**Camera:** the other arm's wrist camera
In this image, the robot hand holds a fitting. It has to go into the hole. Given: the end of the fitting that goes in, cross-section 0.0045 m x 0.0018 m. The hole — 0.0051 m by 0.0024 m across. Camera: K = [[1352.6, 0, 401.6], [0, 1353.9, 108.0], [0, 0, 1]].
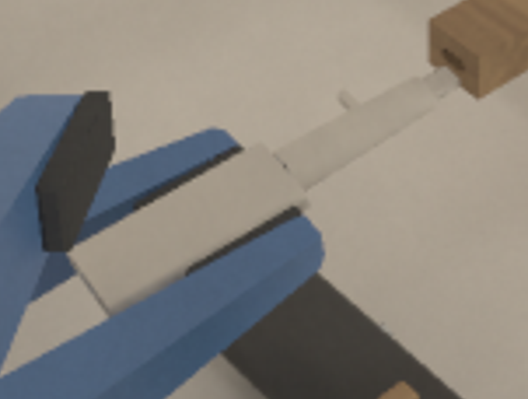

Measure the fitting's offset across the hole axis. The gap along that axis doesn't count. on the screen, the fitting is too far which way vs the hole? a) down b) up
a

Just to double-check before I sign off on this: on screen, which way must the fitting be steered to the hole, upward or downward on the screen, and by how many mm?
Upward, 2.0 mm

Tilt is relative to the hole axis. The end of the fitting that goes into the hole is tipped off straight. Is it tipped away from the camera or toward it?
toward

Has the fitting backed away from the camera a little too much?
Yes
